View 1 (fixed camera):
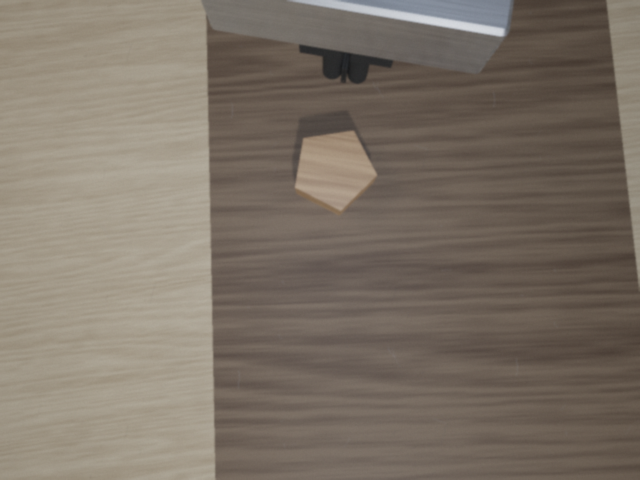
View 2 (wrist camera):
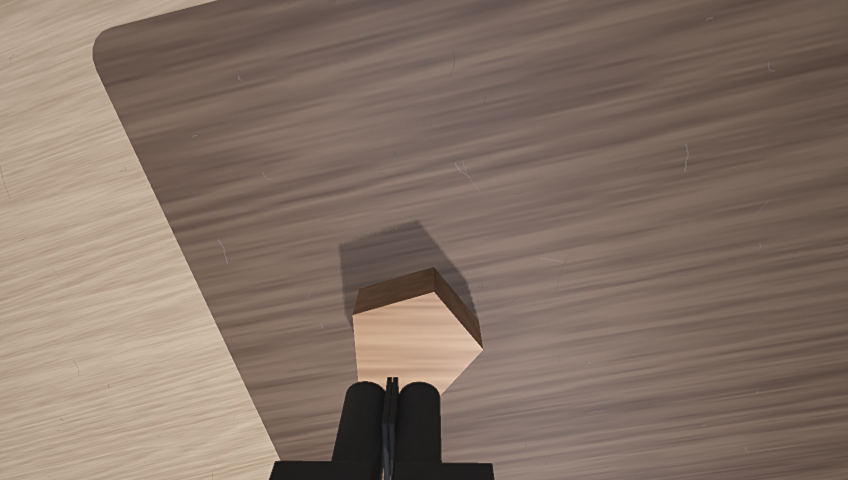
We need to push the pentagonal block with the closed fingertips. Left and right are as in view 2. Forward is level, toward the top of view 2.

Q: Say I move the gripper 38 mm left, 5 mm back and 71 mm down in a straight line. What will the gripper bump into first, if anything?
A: Nothing
